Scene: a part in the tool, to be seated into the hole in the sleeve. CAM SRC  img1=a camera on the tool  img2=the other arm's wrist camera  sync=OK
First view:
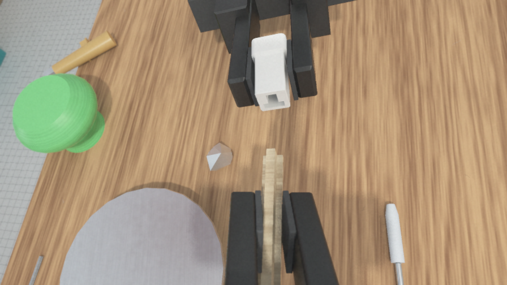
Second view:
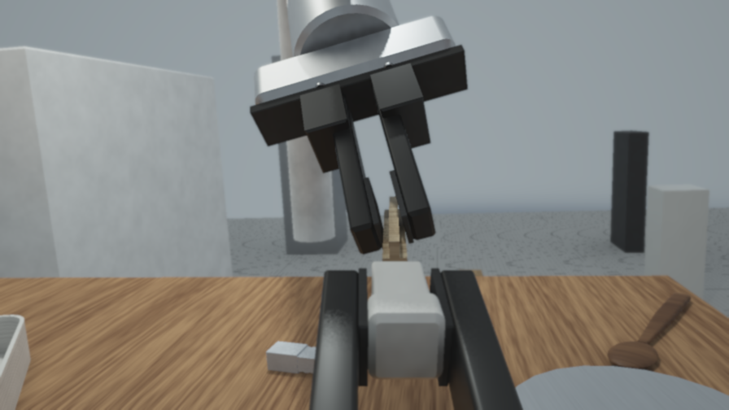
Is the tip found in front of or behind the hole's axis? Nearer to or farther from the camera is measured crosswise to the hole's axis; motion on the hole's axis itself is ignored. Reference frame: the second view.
behind
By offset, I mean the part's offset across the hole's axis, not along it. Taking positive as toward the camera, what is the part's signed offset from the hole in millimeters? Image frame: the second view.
-1 mm
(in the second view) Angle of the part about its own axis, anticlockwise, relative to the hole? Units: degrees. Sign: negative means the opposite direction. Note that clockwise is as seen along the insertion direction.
-3
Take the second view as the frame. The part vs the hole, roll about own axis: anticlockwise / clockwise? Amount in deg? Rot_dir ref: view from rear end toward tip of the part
3° clockwise
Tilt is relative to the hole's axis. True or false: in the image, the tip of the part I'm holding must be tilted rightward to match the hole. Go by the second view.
True
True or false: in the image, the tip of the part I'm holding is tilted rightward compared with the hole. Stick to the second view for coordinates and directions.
False
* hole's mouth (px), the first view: (273, 101)
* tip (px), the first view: (272, 153)
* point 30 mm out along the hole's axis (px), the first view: (275, 158)
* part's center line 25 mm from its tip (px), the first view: (270, 209)
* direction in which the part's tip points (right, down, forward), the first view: [0.06, -0.87, 0.50]
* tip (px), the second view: (394, 253)
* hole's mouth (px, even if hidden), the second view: (396, 283)
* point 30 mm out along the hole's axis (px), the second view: (390, 246)
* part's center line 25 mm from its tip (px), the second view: (394, 229)
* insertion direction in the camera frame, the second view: [0.00, 0.28, -0.96]
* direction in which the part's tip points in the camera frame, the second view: [-0.06, 0.28, -0.96]
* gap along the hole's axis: 26 mm
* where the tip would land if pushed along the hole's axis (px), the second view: (400, 287)
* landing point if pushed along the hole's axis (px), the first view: (270, 102)
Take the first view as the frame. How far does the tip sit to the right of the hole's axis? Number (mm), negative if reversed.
-1
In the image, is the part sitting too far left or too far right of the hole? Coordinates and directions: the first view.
Left
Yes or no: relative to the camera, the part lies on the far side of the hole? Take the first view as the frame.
Yes
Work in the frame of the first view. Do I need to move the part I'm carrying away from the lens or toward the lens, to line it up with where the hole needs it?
I need to move it toward the lens.
